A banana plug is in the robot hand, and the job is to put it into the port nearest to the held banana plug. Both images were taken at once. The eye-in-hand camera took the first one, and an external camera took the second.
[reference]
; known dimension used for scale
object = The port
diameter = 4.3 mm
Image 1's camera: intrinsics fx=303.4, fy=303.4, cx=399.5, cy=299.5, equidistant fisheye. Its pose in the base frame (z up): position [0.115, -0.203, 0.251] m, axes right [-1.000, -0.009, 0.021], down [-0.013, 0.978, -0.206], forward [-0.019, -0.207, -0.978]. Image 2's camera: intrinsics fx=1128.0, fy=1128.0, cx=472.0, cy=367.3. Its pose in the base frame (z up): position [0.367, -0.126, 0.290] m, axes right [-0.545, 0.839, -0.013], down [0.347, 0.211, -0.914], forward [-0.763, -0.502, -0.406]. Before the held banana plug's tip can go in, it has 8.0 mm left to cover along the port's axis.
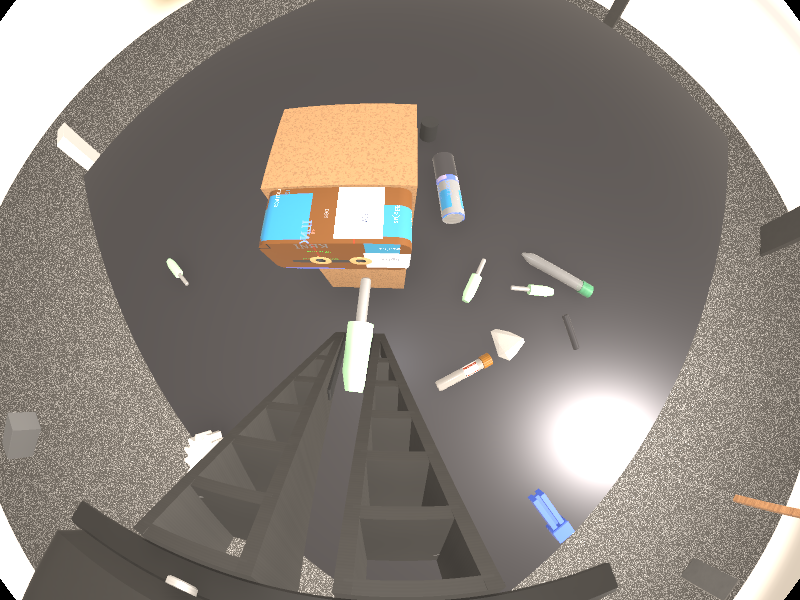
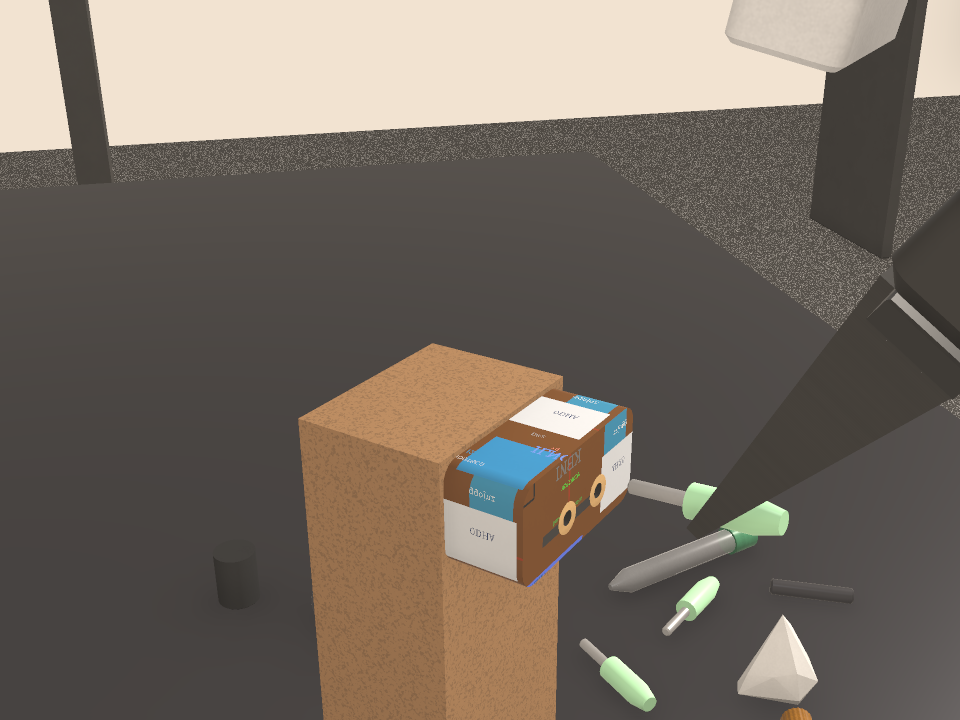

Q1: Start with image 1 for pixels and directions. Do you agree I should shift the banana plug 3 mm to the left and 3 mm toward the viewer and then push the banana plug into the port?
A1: Not yet. That move goes the wrong way. Swing the banana plug's rear end 4 deg to the right and 5 deg away from the viewer, pivoting on its tip. Shift the banana plug 3 mm to the left and 3 mm away from the viewer. Then push it straight in.
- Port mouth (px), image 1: [360, 261]
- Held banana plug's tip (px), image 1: [366, 278]
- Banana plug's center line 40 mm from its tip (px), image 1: [354, 383]
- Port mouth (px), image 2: [597, 490]
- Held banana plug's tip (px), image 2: [629, 485]
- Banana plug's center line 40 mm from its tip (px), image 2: [772, 520]
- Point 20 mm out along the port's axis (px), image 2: [666, 511]
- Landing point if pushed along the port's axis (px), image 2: [603, 477]
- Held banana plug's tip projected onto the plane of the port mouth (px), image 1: [367, 259]
